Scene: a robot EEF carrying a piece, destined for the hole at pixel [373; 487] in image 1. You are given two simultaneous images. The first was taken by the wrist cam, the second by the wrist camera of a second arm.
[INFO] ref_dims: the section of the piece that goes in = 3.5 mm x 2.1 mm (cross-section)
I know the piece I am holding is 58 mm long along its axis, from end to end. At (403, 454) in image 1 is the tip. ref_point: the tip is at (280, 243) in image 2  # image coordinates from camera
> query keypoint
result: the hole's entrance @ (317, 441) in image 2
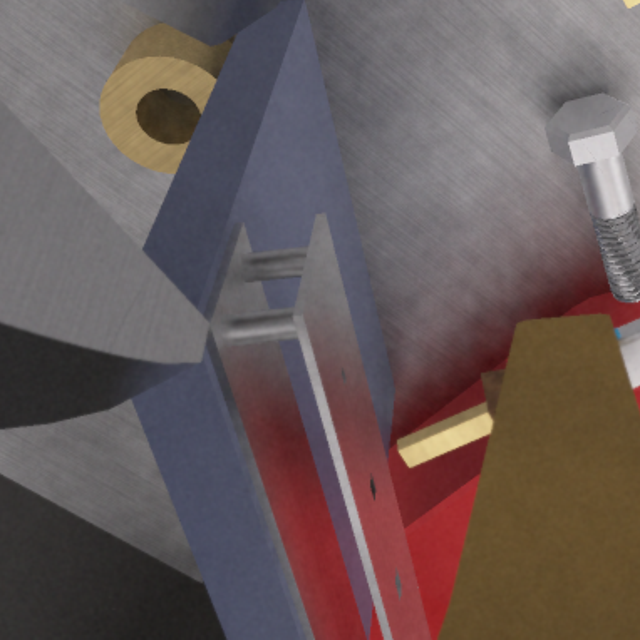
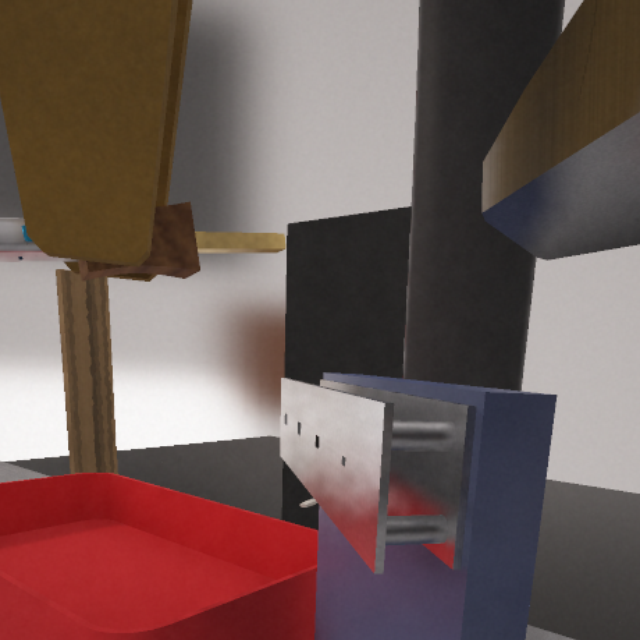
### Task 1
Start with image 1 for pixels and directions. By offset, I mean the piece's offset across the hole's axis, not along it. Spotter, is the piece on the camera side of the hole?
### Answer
Yes
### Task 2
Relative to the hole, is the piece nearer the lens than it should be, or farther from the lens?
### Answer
Nearer
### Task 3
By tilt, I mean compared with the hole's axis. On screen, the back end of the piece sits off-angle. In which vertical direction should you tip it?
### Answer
Down
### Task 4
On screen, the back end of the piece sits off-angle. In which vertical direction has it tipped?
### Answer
Up
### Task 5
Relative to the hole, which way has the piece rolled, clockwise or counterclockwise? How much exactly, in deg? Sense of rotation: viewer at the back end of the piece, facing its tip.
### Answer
Unclear from this view: somewhere between 4° clockwise and 25° counterclockwise. A closer look or another angle would help.
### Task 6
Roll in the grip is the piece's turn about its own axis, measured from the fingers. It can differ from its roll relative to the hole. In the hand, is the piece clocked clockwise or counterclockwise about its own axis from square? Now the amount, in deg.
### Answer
Unclear from this view: probably between 7° clockwise and 23° counterclockwise. I'd look again from closer, or from another side.
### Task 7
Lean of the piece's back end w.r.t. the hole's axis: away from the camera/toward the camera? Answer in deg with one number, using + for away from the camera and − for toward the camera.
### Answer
-6
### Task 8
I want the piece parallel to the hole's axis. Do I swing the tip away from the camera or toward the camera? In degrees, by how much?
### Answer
toward, 6°
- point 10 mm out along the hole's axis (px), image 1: (428, 481)
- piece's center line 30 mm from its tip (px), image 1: (607, 366)
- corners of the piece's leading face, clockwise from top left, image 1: (396, 440), (408, 457), (409, 468), (397, 451)
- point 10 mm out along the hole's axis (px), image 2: (275, 441)
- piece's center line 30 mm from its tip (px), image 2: (54, 241)
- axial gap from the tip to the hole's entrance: 15 mm
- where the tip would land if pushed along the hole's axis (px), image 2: (376, 253)
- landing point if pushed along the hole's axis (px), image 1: (293, 465)
